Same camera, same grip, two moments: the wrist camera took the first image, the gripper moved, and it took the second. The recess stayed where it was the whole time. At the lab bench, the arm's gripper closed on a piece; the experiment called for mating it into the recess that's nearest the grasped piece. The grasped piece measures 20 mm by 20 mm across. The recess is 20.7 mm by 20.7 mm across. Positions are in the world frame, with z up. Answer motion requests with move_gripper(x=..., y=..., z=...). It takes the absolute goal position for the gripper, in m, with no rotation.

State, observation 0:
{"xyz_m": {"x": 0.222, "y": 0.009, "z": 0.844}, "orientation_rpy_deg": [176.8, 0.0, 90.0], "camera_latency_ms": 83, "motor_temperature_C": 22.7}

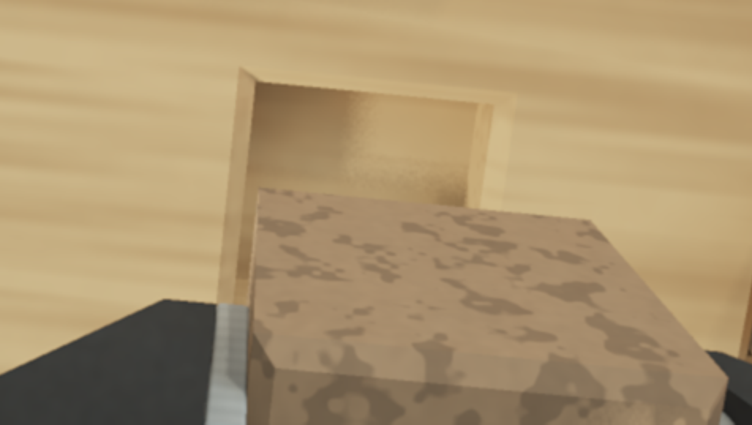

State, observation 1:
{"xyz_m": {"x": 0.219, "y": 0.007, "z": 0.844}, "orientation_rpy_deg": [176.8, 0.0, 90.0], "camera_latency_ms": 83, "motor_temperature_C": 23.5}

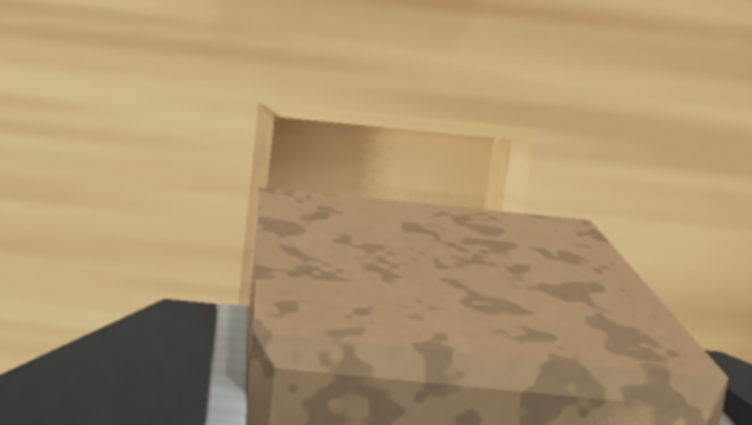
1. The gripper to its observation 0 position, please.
move_gripper(x=0.222, y=0.009, z=0.844)

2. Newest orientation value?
[176.8, 0.0, 90.0]
